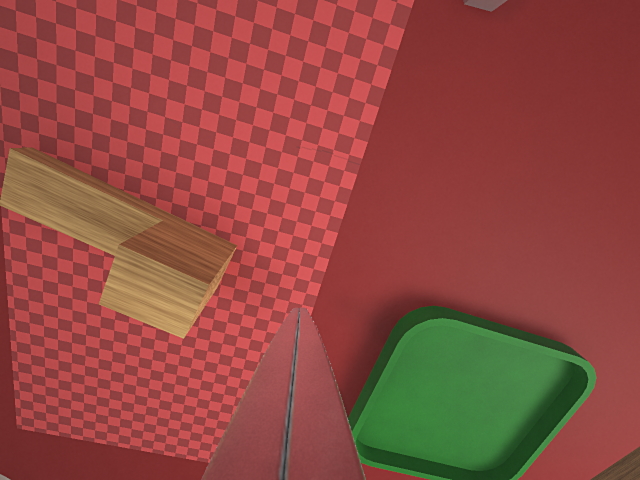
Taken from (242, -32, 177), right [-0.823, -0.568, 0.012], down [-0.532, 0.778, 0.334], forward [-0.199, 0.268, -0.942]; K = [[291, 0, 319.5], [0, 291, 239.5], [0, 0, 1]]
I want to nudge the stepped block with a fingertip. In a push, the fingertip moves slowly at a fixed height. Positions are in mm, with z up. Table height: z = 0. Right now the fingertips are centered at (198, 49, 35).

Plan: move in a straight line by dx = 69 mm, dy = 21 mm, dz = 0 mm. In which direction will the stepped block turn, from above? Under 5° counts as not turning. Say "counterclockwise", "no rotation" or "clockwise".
no rotation

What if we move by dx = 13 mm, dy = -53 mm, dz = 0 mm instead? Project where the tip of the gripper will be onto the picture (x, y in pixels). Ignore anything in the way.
(336, 224)

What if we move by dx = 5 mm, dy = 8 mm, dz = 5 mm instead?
(283, 322)
